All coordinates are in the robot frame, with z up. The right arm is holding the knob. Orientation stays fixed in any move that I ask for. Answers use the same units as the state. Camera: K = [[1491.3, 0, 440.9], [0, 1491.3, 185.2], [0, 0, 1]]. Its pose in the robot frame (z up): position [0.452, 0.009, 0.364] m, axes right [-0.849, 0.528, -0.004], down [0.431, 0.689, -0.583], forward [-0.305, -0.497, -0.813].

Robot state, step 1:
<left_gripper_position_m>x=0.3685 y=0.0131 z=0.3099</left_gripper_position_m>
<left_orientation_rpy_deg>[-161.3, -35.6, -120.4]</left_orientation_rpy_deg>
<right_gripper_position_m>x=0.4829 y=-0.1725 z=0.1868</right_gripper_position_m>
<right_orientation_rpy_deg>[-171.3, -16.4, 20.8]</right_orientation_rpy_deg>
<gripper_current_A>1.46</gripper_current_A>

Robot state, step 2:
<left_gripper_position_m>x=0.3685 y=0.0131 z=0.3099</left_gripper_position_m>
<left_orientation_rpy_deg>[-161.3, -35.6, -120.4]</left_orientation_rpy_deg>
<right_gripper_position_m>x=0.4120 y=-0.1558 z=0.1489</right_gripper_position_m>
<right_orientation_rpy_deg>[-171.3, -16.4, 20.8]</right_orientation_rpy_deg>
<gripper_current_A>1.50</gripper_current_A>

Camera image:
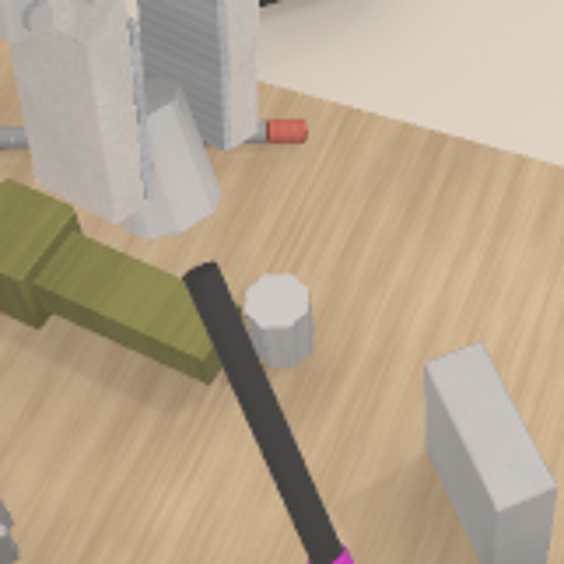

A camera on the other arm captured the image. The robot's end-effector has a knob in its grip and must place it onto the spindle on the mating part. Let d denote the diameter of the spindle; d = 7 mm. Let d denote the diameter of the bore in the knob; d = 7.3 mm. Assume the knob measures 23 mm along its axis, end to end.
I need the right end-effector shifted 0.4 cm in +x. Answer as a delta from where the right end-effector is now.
x=0.0040 y=0.0000 z=0.0000
